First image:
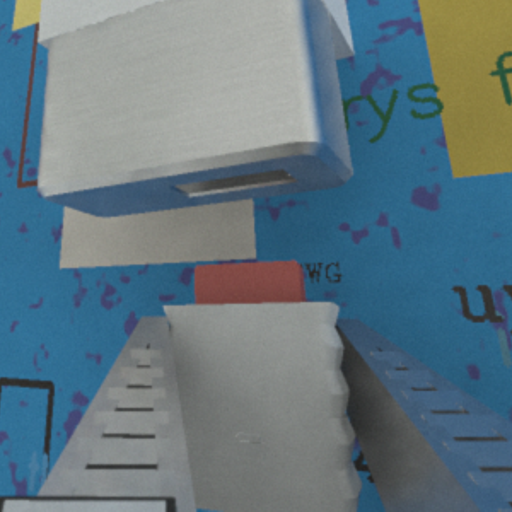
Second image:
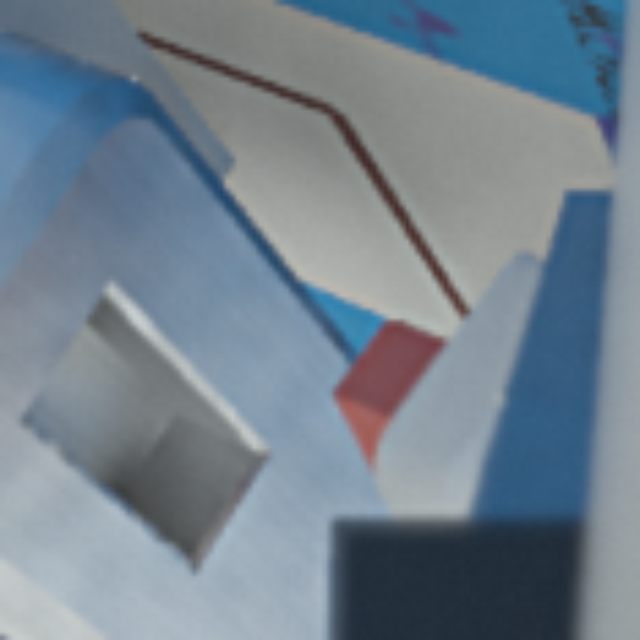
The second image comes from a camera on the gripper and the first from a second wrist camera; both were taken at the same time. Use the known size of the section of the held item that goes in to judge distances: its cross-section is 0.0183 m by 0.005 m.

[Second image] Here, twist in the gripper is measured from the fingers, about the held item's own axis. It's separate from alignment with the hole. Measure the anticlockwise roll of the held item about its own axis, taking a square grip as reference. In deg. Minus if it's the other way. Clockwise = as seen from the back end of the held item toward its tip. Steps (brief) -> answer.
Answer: Across its tip, its midline runs from (377,482) to (428,412)
Square in the fingers, that would run from (374,469) to (430,425)
So it's rolled about 25° anticlockwise
So: +25
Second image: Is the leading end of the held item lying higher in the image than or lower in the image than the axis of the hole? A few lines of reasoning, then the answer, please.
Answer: Tip at (403,447), hole at (156,438)
Gap along the axis ≈ 13.4 mm
Pushed straight in, it lands at (209,357)
Its miss has a component of 95.2 px toward the top of the picture
Scale that way ≈ 18.12 px/mm
Offset = 95.2 / 18.12 = 5.3 mm
So: higher
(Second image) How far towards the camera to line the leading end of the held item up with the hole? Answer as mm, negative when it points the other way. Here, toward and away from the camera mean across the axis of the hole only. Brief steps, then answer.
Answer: The second image: tip at (403,447), hole at (156,438)
The first image: tip at (247,264), hole at (231,184)
Let g be the gap along the axis, d the offset away from the second image's camera, and s the offset downward in the second image
s ≈ -5.3 mm
In the second image it looks 11.7 mm out along the axis: 0.83 g + 0.56 d + 0.01 s = 11.7
In the first image it looks 1.9 mm across the axis (right is positive): -0.83 d - 0.56 s = 1.9
Solving: g = 13.3 mm, d = 1.3 mm
So: +1.3
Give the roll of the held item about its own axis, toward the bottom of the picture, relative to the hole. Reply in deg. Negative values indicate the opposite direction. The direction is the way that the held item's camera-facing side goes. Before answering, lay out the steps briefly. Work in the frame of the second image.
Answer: Across its tip, its midline runs from (377,482) to (428,412)
Matched to the hole, that would run from (379,485) to (426,409)
So it's rolled about 8° toward the top of the picture
So: -8
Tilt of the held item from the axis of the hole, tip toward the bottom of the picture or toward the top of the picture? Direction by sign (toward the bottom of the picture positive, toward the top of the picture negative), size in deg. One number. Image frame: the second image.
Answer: 0
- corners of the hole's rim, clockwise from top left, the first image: (170,187), (280,170), (295,181), (189,196)
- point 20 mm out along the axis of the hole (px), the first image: (238,301)
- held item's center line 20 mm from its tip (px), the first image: (256,391)
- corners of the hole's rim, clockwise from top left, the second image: (110,294), (265,455), (197,564), (29,417)
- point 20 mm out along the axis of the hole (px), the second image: (452,583)
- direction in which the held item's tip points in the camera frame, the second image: [-0.79, -0.36, 0.49]
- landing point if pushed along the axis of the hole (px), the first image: (242,191)
